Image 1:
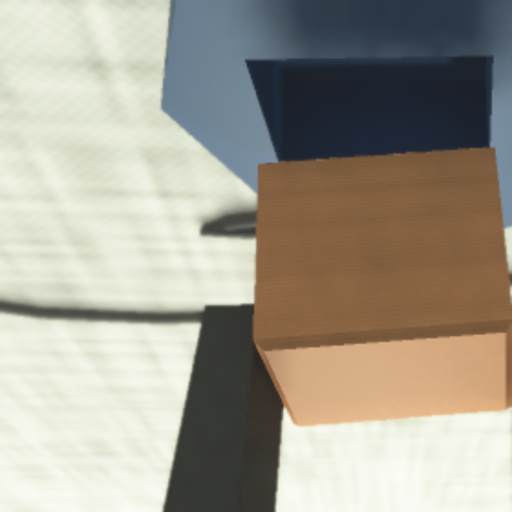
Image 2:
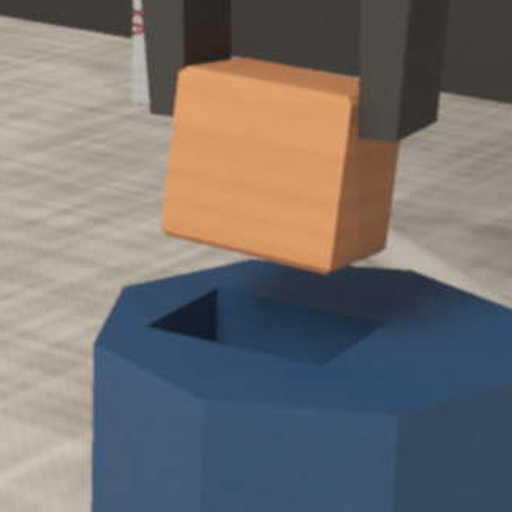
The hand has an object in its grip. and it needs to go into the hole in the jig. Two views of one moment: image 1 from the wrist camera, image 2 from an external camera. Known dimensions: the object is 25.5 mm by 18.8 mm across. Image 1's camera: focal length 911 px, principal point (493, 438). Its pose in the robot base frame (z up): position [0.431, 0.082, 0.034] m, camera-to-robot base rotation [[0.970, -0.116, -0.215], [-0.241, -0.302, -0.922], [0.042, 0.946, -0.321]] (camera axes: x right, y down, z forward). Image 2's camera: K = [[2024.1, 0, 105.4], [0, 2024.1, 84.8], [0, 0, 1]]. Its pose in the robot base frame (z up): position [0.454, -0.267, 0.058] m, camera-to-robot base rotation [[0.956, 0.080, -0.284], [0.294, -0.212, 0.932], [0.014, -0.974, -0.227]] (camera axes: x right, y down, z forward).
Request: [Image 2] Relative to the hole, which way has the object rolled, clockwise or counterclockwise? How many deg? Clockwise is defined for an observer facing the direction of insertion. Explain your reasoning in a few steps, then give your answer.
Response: Across its leading end, its midline runs from (198, 227) to (351, 264)
Matched to the hole, that would run from (199, 227) to (350, 264)
So it's rolled about 1° counterclockwise
Final answer: 1 degree counterclockwise
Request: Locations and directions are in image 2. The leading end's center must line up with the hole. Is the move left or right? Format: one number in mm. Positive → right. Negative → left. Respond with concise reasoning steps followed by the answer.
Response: Leading end at (273, 245), hole at (266, 324)
Gap along the axis ≈ 11.9 mm
Pushed straight in, it lands at (270, 327)
Its miss has a component of 3.8 px right
Scale that way ≈ 7.2 px/mm
Offset = 3.8 / 7.2 = 0.5 mm
Final answer: -0.5
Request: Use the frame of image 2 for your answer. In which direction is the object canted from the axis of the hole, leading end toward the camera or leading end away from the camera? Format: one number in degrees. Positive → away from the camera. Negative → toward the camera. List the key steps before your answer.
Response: Leading end at (273, 245)
20 mm back along its center line: (291, 103)
If it were straight, that would be at (278, 104)
The difference has a component of 2.7 px away from the camera
At about 1.72 px/mm, that's 2.7 / 1.72 = 1.6 mm
Its rear end leans asin(1.6 / 20) = 5° that way, so its leading end points toward the camera
Final answer: -5
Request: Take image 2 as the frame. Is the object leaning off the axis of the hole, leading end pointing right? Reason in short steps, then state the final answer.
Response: Leading end at (273, 245)
20 mm back along its center line: (291, 103)
If it were straight, that would be at (278, 104)
The difference has a component of 12.9 px right
At about 7.39 px/mm, that's 12.9 / 7.39 = 1.7 mm
Its rear end leans asin(1.7 / 20) = 5° that way, so its leading end points left
Final answer: no
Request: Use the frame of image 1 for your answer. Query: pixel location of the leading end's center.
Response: (386, 206)
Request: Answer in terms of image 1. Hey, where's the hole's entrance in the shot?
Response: (378, 118)
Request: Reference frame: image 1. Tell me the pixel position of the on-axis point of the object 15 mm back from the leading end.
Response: (391, 314)
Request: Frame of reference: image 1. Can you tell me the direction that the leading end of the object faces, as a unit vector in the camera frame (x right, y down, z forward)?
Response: [-0.09, -0.90, 0.42]
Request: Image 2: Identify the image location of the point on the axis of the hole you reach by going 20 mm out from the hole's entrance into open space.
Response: (271, 186)
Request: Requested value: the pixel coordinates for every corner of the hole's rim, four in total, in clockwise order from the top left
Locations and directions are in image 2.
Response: (144, 326), (217, 287), (387, 323), (321, 366)
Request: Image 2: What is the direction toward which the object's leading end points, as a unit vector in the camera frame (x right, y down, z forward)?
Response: [-0.11, 0.98, 0.16]
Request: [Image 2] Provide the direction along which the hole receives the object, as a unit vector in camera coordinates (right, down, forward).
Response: [-0.01, 0.97, 0.23]
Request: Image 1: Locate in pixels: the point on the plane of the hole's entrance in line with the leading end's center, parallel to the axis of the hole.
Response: (386, 121)
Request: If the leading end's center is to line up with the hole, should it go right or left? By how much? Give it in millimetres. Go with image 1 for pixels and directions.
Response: 0.9 mm left
